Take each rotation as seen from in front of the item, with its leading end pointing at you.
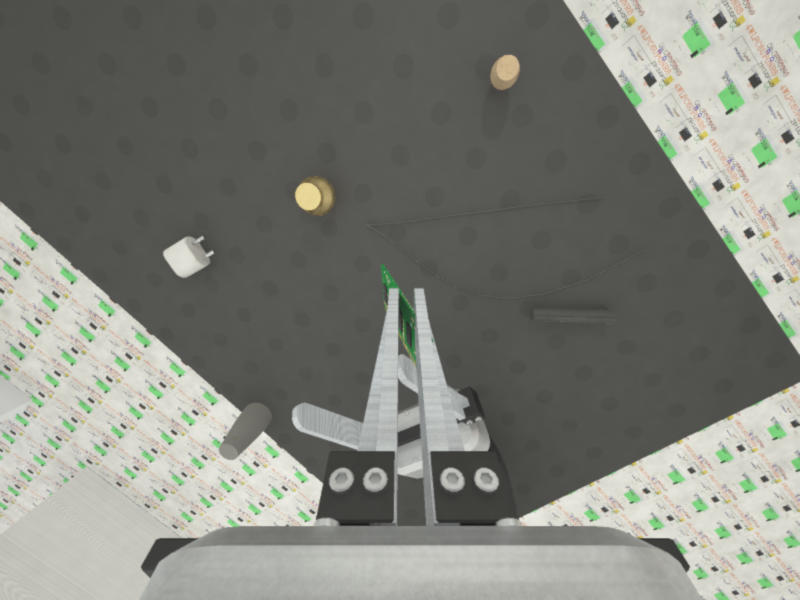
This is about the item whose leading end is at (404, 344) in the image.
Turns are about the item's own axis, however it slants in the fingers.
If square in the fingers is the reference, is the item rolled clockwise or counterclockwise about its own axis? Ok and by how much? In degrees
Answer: clockwise, 19.0°
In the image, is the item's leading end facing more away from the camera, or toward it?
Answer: away
